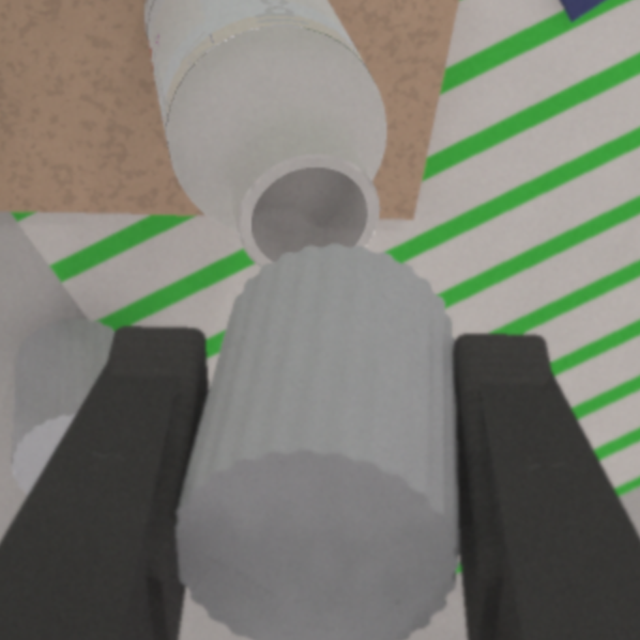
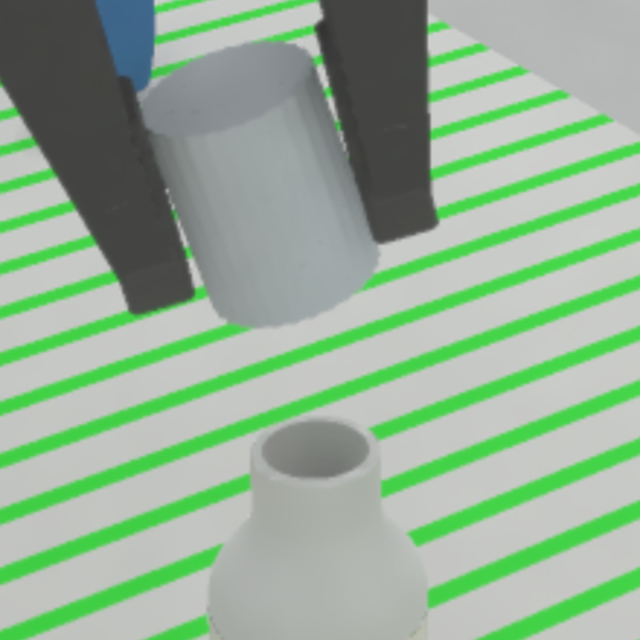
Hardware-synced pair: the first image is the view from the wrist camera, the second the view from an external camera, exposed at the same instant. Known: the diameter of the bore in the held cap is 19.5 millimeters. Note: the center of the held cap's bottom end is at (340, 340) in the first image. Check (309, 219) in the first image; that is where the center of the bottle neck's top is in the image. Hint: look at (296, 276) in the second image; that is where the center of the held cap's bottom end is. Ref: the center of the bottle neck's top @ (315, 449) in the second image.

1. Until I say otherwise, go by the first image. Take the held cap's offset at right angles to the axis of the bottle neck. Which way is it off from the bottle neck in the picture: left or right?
Left

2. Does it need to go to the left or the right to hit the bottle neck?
right

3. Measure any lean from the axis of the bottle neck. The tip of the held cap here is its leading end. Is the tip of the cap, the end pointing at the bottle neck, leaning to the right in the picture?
Yes

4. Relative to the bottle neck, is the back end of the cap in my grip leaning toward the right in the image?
No

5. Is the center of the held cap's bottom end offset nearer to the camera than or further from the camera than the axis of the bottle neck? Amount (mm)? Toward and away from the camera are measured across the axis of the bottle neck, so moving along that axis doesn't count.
nearer, 2 mm

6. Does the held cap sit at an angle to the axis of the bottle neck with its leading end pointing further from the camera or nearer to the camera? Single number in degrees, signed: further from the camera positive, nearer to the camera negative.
6
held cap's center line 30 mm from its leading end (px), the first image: (314, 554)
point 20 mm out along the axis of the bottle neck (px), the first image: (343, 310)
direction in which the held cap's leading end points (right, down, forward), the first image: [0.08, -0.50, 0.86]
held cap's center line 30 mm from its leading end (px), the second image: (227, 91)
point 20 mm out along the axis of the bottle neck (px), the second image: (313, 327)
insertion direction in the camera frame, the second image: [-0.02, 0.89, 0.45]
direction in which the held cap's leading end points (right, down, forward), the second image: [0.26, 0.83, 0.49]
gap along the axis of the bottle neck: 27 mm
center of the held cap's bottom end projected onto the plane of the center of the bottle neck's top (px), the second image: (299, 444)
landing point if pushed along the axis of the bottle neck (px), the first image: (294, 210)

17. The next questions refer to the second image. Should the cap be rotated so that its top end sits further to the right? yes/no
yes

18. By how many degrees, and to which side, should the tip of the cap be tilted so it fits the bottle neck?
16° to the left

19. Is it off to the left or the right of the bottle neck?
left

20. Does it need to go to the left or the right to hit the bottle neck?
right
